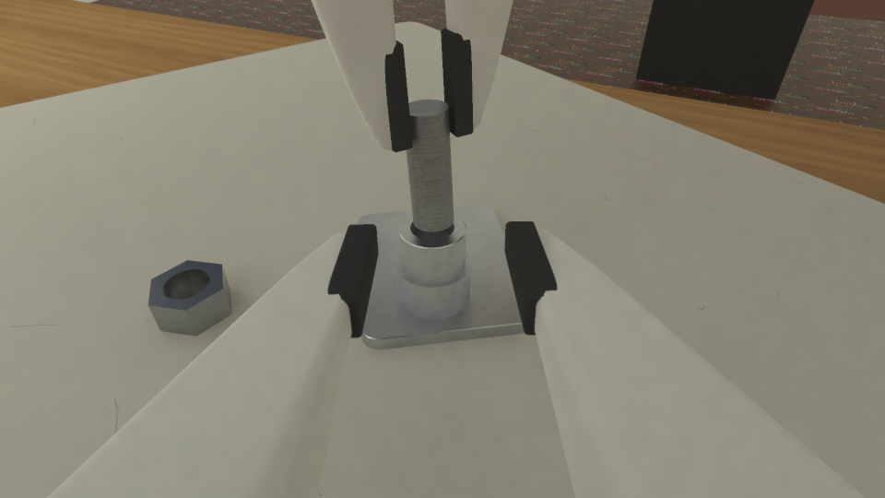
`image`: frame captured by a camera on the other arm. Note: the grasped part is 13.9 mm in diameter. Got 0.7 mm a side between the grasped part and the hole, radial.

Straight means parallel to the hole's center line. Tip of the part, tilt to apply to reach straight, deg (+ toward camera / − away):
-3°

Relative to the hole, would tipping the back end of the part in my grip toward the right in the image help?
Yes

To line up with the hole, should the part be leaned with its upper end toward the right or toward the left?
Its upper end should be leaned toward the right.

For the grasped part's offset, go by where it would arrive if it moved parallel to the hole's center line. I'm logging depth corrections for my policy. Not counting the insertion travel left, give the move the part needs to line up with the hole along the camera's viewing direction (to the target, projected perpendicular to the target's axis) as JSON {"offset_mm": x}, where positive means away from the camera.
{"offset_mm": 2}
